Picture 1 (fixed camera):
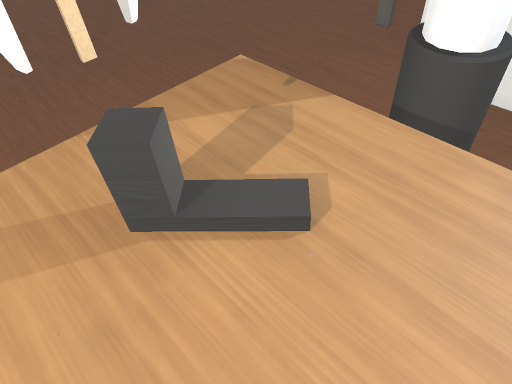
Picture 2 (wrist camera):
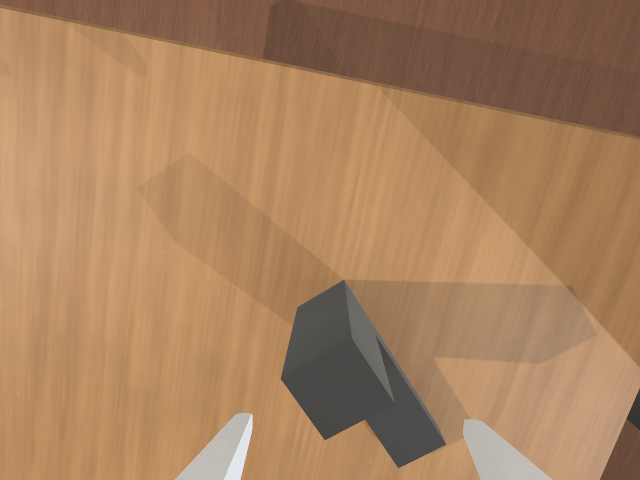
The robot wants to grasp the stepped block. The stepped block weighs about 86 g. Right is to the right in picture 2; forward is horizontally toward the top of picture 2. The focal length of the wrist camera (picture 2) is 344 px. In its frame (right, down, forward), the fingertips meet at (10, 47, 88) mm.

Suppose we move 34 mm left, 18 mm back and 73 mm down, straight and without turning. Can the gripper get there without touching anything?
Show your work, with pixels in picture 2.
Path of the gripper's tip: (357, 423) to (273, 343)
Height above the table: 104 mm to 31 mm
After 42 mm, a finger hits the stepped block at (375, 378).
Answer: No.
